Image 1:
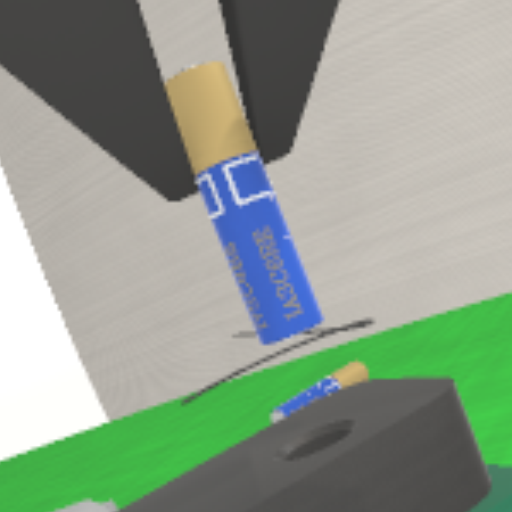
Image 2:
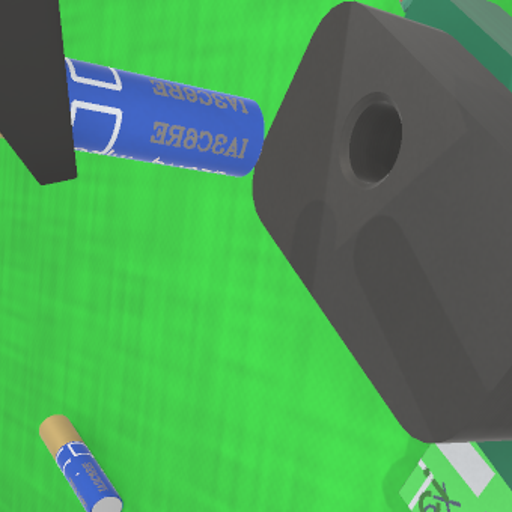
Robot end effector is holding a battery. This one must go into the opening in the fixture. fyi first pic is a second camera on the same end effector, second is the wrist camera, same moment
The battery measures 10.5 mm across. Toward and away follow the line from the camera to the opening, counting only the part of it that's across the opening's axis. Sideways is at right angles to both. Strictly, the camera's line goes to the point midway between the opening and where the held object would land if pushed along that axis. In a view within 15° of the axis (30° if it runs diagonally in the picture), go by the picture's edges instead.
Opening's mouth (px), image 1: (315, 440)
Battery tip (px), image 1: (293, 333)
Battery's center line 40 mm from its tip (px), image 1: (200, 97)
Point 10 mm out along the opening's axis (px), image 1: (288, 379)
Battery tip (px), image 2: (245, 138)
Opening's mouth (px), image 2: (369, 141)
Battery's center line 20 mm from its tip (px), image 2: (113, 113)
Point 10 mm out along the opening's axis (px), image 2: (314, 129)
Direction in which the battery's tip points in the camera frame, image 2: [0.81, -0.03, 0.58]
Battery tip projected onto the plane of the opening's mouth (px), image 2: (327, 155)
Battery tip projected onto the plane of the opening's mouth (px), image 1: (329, 419)
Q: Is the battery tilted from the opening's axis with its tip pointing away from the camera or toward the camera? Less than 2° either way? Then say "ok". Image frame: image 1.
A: ok
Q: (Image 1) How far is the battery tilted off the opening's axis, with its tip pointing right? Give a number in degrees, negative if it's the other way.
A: -1
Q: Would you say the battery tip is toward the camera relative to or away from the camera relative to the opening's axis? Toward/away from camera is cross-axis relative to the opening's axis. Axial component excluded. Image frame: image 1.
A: Away
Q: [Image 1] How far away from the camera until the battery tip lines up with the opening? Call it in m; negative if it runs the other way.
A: -0.009
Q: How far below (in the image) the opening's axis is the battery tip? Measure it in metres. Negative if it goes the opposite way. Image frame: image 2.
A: 0.003
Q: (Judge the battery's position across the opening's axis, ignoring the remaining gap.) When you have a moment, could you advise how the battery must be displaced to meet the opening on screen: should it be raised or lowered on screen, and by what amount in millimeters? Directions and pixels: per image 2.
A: Raised, 3 mm
